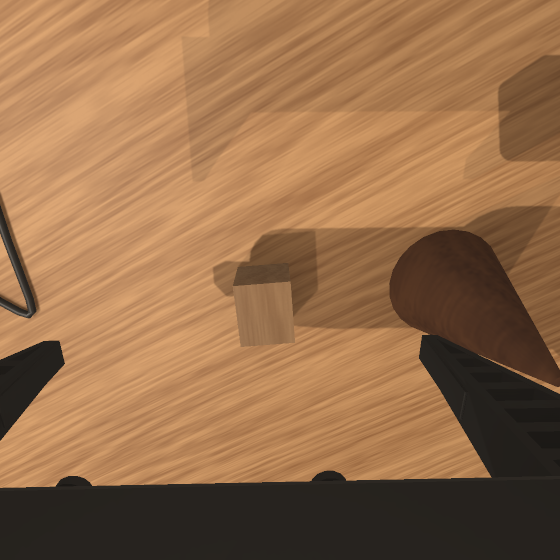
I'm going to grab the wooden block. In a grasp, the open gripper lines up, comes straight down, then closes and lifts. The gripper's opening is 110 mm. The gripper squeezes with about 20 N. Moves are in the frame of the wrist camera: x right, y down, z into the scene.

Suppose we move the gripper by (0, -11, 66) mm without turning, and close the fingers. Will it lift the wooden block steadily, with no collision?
Yes
